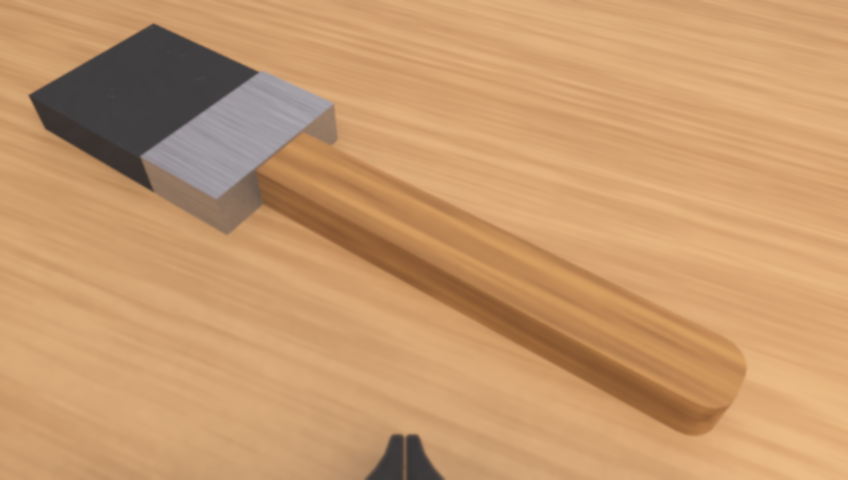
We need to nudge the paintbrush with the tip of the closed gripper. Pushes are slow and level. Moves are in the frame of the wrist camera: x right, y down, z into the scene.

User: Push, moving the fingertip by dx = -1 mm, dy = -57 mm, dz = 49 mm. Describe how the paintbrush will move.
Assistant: It slides, and turns counterclockwise by about 15° (seen from above).

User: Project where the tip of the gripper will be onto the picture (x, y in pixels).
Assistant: (407, 179)

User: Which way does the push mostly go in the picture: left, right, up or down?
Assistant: up

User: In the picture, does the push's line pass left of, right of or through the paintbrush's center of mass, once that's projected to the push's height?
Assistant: Right of it

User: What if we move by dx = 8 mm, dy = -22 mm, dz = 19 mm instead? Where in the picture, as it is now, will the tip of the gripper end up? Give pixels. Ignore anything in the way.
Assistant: (443, 329)

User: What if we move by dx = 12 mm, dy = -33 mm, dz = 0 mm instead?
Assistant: (470, 286)
